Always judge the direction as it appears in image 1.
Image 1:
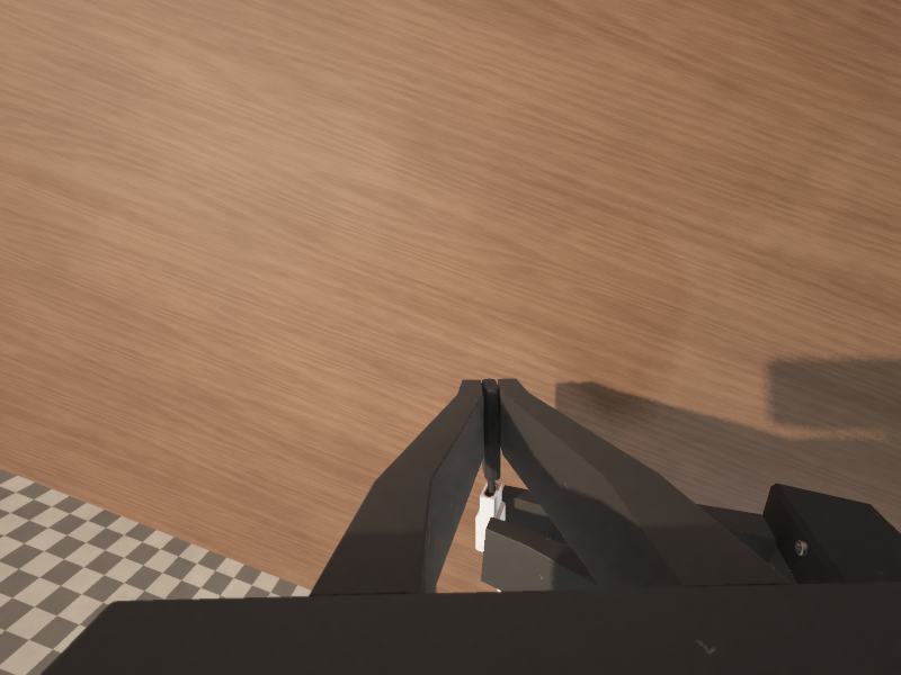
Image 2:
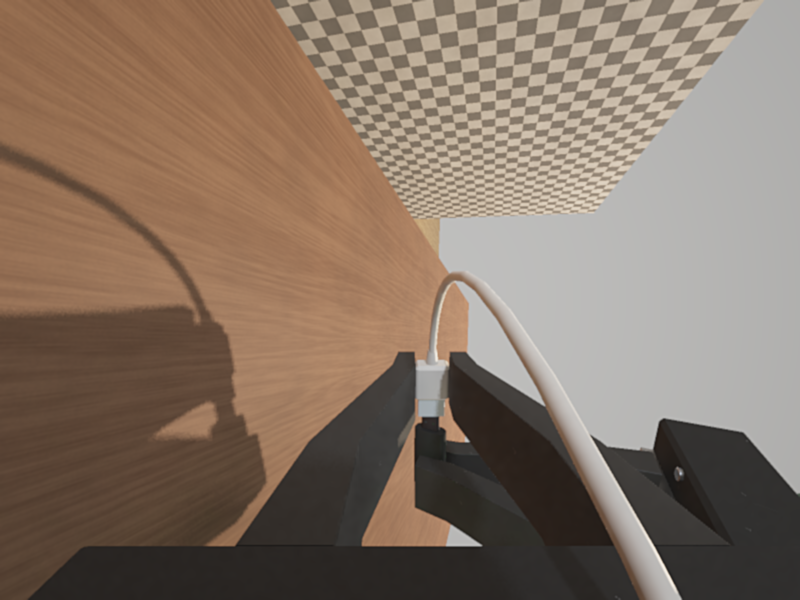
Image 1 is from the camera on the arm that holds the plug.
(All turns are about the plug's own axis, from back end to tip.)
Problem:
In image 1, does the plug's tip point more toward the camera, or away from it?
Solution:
away
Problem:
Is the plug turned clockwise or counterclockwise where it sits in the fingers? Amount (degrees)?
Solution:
counterclockwise, 2°
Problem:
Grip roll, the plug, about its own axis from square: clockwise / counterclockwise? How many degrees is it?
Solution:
counterclockwise, 2°
